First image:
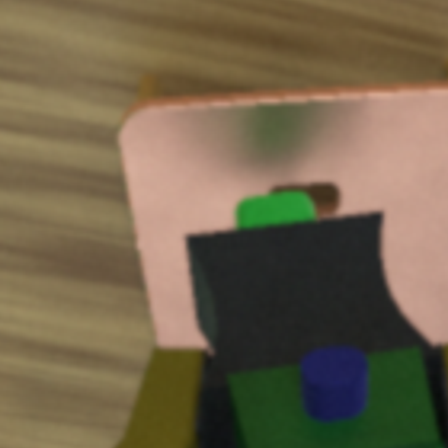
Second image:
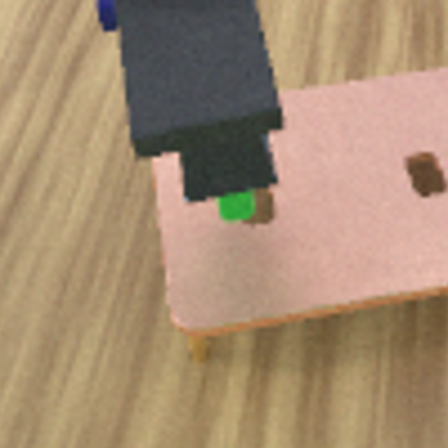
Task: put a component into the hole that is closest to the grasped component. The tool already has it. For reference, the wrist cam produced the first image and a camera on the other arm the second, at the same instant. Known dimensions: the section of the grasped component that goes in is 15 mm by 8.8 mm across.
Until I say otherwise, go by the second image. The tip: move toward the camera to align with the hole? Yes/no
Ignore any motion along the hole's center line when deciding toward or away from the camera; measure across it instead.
no
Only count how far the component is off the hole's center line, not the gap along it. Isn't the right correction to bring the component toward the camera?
No
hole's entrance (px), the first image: (303, 201)
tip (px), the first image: (272, 211)
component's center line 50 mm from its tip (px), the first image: (320, 401)
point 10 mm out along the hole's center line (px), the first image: (307, 232)
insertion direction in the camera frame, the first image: [-0.10, -0.62, 0.78]
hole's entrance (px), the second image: (256, 201)
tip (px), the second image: (236, 200)
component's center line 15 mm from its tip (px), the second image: (226, 156)
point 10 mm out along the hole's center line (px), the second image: (253, 175)
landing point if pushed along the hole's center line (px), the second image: (238, 224)
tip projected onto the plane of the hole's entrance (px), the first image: (270, 182)
